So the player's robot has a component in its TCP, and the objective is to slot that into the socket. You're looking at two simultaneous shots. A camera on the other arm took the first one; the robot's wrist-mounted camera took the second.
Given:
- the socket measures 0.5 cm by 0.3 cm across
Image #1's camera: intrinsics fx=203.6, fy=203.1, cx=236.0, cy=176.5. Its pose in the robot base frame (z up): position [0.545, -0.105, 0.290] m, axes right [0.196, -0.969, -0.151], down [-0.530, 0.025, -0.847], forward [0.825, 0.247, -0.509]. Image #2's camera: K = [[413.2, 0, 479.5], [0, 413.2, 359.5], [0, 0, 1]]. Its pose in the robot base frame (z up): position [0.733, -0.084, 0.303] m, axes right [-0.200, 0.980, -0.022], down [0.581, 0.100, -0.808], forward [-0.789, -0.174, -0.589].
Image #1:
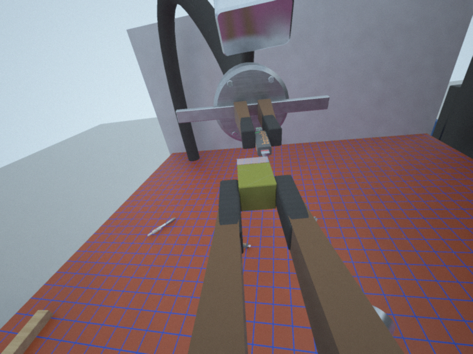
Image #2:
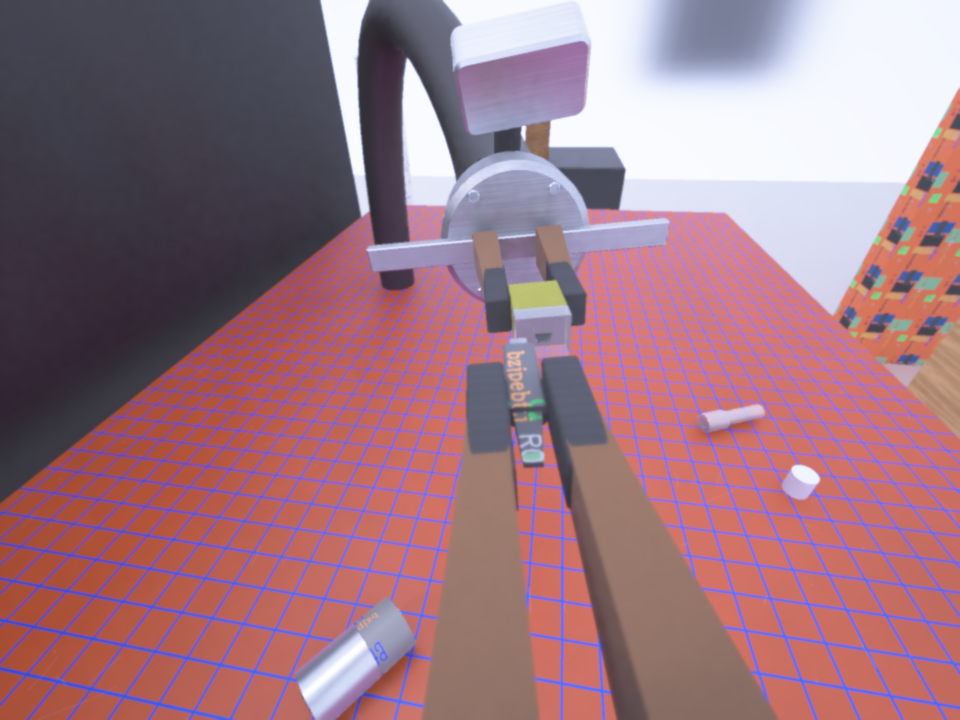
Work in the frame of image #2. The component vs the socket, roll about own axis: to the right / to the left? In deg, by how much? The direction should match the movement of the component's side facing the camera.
Right, 0.6 degrees
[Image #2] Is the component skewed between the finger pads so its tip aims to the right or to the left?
Right
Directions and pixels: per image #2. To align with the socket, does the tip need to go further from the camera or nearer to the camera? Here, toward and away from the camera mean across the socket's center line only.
Further
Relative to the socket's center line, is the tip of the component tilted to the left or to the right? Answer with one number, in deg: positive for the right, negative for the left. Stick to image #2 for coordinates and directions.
1.6
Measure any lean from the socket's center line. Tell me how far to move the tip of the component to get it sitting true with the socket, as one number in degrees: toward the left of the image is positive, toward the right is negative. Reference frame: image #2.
1.6°
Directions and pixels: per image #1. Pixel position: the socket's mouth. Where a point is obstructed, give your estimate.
(252, 169)
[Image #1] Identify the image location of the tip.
(265, 155)
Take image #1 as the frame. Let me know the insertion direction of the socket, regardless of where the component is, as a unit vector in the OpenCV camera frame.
[0.03, 0.55, -0.84]
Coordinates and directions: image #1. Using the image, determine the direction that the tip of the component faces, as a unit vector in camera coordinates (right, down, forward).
[0.00, 0.54, -0.84]
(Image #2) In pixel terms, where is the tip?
(517, 342)
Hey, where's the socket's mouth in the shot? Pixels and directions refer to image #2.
(543, 338)
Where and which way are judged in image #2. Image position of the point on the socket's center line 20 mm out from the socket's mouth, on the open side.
(555, 380)
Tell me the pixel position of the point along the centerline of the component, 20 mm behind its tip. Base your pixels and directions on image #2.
(524, 389)
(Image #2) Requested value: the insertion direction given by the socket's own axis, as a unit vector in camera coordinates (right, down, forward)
[-0.02, -0.55, 0.83]
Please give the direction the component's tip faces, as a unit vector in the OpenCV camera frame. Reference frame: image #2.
[0.01, -0.56, 0.83]
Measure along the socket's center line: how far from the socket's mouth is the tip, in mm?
6.8 mm
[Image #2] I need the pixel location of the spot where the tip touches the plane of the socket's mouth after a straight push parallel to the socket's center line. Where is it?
(515, 329)
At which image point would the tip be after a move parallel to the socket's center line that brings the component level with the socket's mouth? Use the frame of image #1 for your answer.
(267, 161)
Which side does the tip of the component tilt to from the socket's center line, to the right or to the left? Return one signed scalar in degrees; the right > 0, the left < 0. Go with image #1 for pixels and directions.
-1.4
